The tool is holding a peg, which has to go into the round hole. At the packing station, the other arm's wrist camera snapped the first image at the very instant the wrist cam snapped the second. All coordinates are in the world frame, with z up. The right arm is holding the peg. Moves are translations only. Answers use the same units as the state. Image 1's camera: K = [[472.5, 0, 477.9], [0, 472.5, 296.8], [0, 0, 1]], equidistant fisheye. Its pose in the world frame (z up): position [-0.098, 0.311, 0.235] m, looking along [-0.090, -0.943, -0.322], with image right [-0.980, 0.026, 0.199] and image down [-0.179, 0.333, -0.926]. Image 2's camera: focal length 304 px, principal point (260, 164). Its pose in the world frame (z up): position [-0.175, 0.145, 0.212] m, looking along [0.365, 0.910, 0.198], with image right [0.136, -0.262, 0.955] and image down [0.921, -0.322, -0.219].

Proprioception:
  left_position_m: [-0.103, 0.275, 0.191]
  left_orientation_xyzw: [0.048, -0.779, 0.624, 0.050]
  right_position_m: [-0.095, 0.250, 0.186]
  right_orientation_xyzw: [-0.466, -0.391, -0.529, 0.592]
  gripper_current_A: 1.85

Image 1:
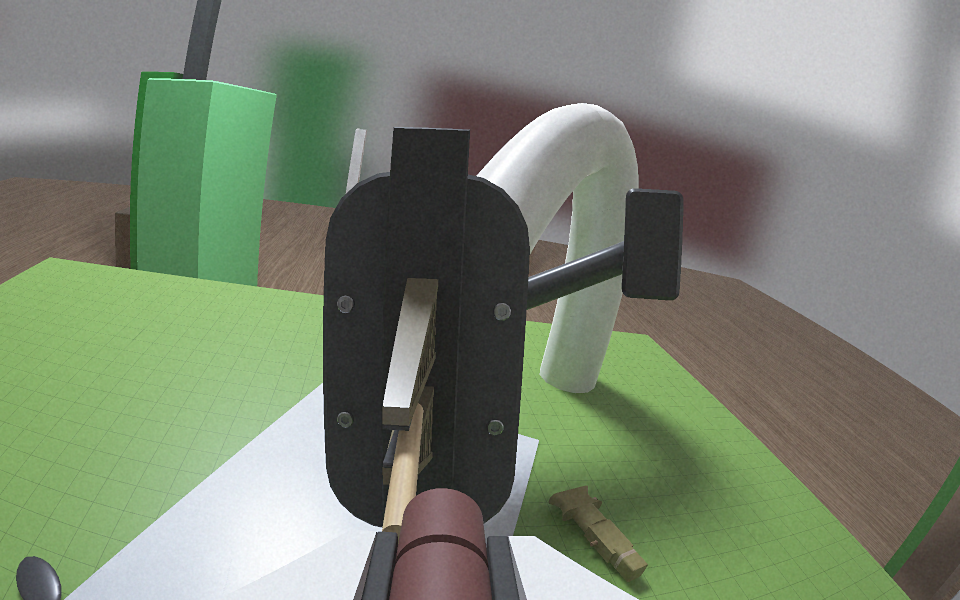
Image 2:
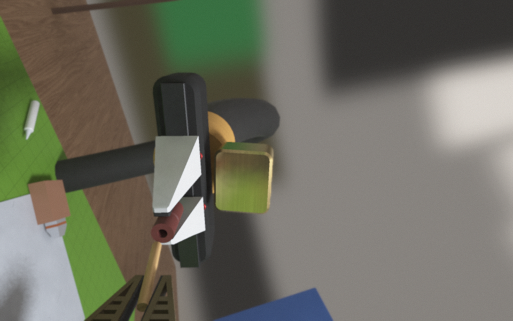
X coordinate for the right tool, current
-0.095 m
